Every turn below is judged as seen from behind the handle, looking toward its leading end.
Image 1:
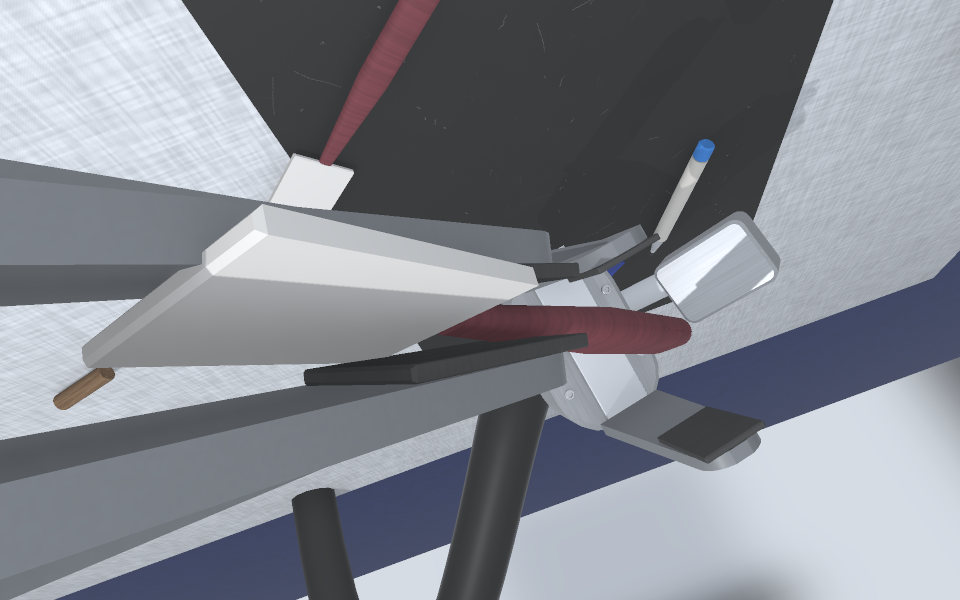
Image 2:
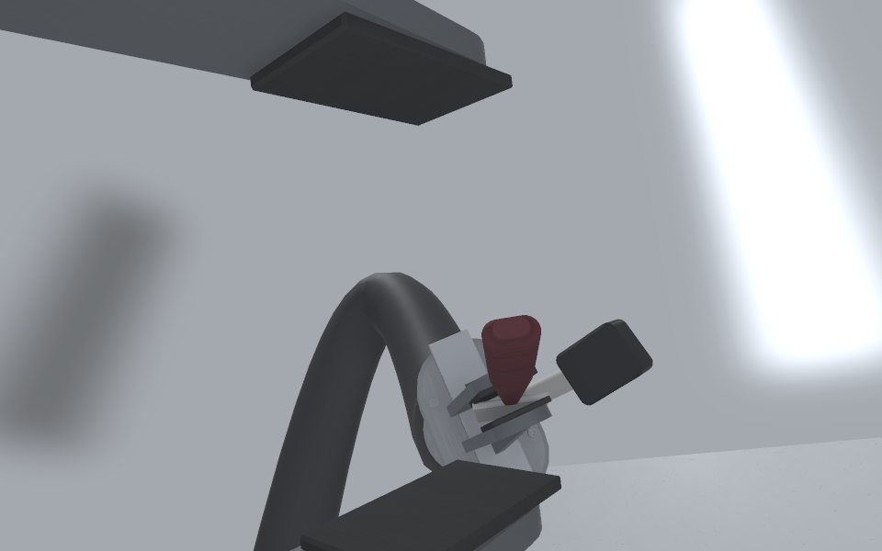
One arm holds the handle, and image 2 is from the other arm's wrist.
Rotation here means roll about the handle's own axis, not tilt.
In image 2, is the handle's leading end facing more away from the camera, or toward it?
Toward
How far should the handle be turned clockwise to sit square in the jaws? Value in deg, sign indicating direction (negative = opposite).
16
